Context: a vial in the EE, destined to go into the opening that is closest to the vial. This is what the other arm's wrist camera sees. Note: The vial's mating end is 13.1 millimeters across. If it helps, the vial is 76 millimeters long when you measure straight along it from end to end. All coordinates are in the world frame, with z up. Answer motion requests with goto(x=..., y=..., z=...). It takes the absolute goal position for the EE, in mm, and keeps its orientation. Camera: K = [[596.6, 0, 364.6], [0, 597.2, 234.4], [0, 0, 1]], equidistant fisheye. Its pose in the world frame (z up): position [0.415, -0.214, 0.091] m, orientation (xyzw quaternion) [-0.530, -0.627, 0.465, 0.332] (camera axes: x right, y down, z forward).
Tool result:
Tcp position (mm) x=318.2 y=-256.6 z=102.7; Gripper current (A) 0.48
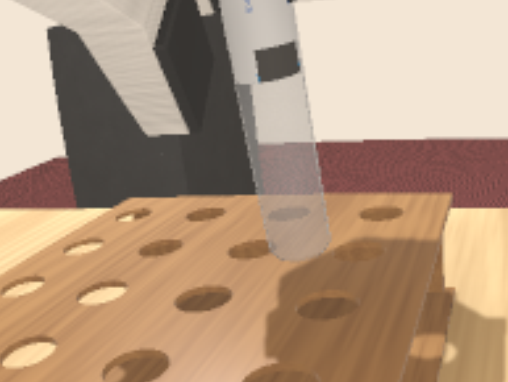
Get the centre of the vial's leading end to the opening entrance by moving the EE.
goto(x=322.5, y=-250.8, z=91.6)
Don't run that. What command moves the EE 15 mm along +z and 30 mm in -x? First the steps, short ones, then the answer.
Now at x=318.2 y=-256.6 z=102.7
Move by x=-30.0 y=0.0 z=15.0
x: 318.2 - 30.0 = 288.2
y: -256.6 + 0.0 = -256.6
z: 102.7 + 15.0 = 117.7
Final answer: goto(x=288.2, y=-256.6, z=117.7)
